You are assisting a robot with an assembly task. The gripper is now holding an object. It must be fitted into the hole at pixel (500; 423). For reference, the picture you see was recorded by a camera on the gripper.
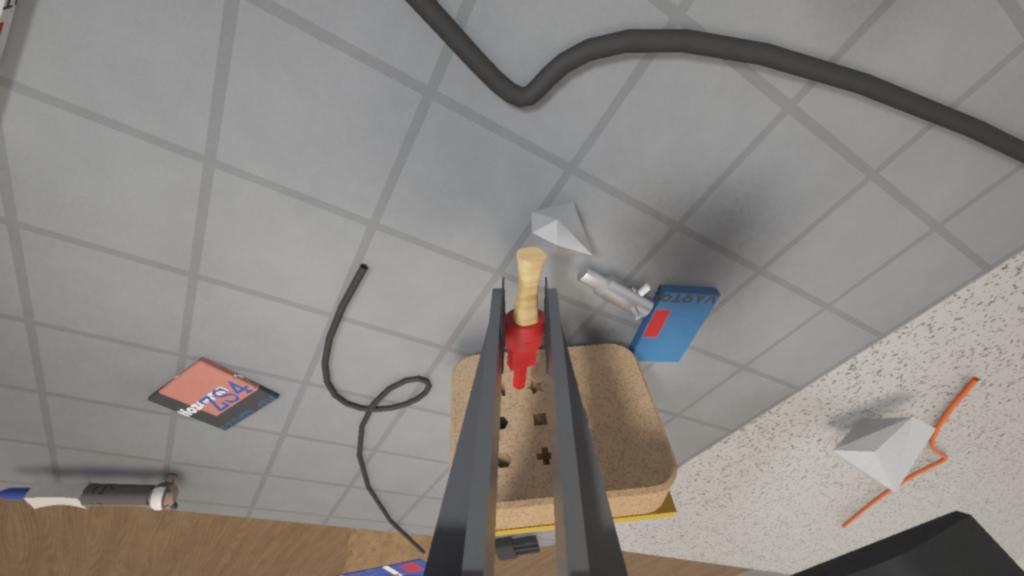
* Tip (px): (518, 386)
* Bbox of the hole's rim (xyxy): [492, 416, 507, 429]
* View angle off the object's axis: 42°
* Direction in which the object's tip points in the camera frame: [-0.06, 0.81, 0.59]
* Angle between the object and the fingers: 97°
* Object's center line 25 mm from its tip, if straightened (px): (518, 343)
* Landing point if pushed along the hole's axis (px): (519, 411)
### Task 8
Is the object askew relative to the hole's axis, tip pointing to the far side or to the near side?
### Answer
Near side
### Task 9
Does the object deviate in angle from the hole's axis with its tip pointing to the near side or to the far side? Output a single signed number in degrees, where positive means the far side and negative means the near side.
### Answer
-6
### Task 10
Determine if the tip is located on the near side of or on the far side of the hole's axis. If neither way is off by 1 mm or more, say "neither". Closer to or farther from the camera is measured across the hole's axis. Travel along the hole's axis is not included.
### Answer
Far side
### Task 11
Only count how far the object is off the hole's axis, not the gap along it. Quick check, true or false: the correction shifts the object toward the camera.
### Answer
True
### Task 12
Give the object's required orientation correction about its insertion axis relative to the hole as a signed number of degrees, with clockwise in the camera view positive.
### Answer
17°
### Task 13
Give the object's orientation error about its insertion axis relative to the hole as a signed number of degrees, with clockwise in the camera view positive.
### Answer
-17°
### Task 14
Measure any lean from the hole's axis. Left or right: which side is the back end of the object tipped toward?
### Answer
Right
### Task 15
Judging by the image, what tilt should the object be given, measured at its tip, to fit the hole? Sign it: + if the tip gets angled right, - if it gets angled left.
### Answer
5°
